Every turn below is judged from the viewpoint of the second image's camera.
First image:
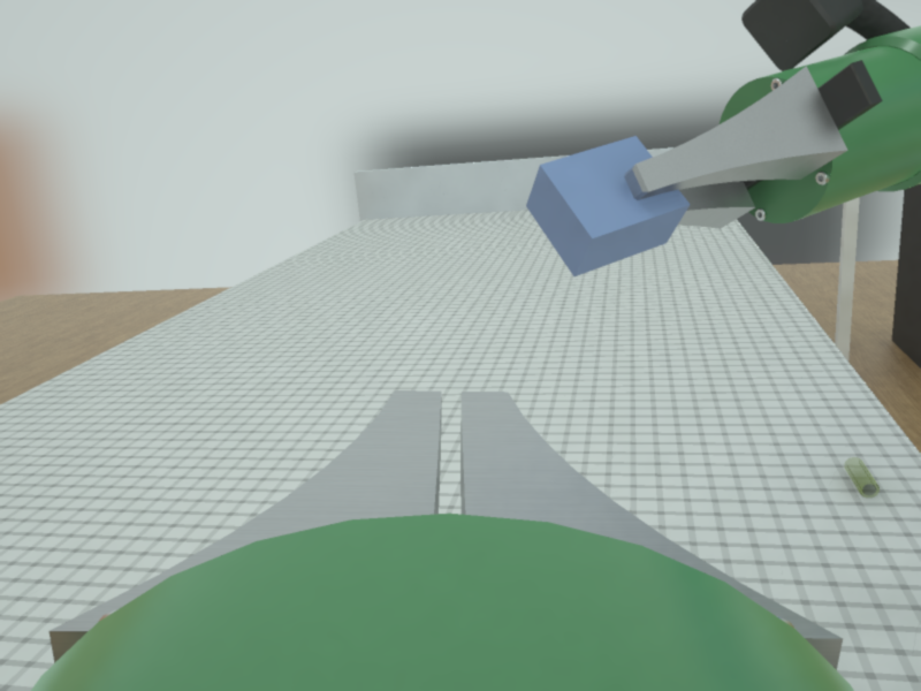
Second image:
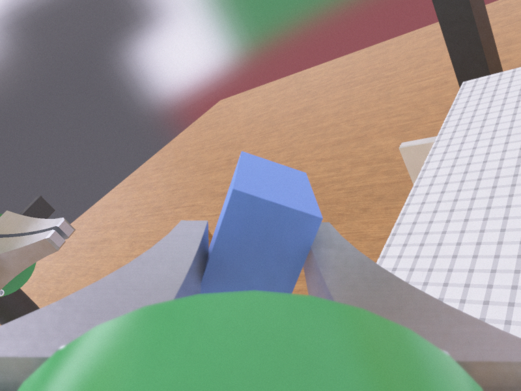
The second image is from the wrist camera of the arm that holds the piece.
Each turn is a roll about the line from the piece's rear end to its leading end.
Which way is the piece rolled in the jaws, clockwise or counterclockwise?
clockwise

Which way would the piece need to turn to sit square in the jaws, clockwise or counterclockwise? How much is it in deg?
counterclockwise, 18 degrees

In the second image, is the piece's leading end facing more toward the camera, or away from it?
away
